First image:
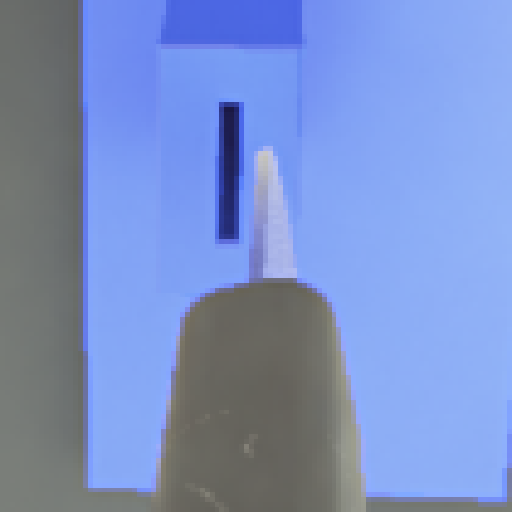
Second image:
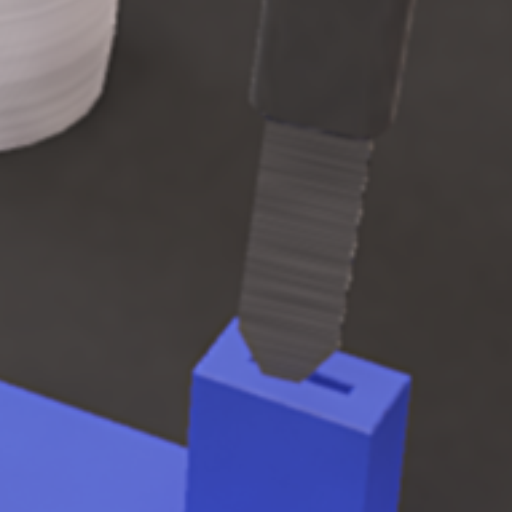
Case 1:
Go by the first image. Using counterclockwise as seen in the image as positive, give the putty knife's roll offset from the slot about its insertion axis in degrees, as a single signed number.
12
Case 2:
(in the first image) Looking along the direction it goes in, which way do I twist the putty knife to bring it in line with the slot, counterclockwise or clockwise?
Twist it 12° clockwise.
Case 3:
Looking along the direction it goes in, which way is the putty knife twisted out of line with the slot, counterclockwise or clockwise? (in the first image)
It's twisted 12° counterclockwise out of line.
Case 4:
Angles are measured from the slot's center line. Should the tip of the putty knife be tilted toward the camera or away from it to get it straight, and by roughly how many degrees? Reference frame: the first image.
Toward the camera, 3°
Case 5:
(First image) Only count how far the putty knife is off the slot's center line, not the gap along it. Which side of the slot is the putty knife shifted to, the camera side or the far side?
The far side, 1.1 mm.
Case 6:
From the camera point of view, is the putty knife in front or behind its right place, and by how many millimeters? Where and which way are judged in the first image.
Behind, 1.1 mm
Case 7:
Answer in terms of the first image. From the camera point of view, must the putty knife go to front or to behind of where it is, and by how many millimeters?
To front, 1.1 mm
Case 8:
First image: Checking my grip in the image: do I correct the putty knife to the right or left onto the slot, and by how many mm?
Left, 5.6 mm
